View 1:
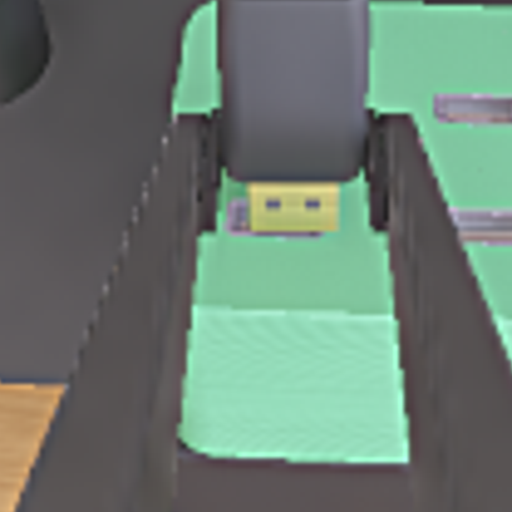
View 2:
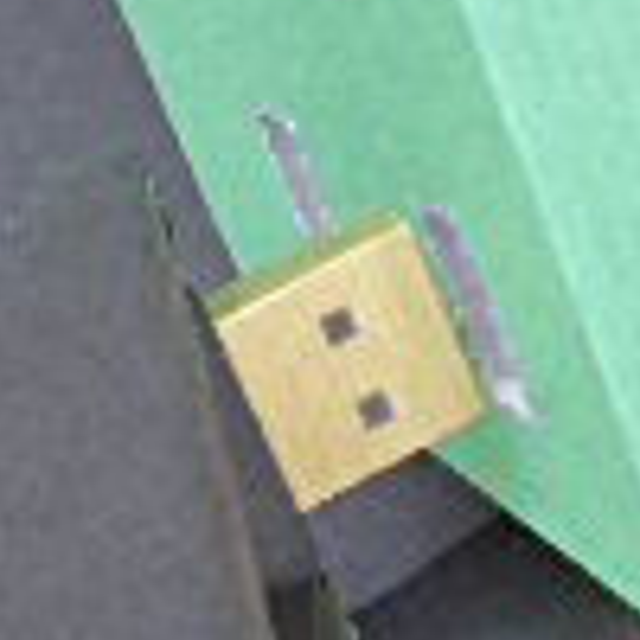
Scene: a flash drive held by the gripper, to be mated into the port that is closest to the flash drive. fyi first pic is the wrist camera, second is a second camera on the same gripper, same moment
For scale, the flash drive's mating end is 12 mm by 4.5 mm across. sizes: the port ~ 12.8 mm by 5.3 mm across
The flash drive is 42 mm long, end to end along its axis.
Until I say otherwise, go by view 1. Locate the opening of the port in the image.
(275, 219)
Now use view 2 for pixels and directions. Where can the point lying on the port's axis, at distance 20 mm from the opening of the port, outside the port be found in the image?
(162, 491)
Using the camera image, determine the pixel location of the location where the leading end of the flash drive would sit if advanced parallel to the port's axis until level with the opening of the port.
(476, 283)
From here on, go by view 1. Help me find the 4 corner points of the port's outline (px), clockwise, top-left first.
(231, 203), (320, 206), (319, 235), (228, 231)
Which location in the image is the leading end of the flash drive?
(293, 219)
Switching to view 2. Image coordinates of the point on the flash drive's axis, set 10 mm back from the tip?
(272, 394)
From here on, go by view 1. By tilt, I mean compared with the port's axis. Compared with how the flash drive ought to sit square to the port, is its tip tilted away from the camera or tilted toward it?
Toward it
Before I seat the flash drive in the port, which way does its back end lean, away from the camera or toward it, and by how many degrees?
Away from the camera, by 2.9 degrees.
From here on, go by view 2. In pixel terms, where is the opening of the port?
(475, 313)
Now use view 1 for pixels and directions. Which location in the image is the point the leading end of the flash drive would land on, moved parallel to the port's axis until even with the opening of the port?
(293, 231)
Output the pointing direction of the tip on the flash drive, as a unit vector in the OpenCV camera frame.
[0.00, 0.73, 0.69]
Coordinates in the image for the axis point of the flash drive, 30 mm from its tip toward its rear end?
(293, 55)
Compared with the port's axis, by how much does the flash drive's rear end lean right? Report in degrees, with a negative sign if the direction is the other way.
+0.1
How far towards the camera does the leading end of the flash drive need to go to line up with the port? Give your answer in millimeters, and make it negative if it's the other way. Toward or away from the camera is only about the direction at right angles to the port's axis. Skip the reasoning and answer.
-2.3
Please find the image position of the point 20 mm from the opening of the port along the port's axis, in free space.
(273, 122)
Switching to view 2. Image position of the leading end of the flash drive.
(434, 307)
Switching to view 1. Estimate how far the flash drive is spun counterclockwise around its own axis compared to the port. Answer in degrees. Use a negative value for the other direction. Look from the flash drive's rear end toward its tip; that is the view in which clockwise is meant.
+2.9
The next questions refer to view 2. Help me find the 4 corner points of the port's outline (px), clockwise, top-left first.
(415, 202), (457, 227), (534, 423), (492, 393)
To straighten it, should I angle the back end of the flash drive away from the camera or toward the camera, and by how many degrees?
Toward the camera, 2.7 degrees
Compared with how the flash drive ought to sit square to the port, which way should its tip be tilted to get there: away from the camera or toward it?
Away from the camera
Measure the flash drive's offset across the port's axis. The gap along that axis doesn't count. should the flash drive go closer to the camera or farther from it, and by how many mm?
farther from the camera, 3.2 mm
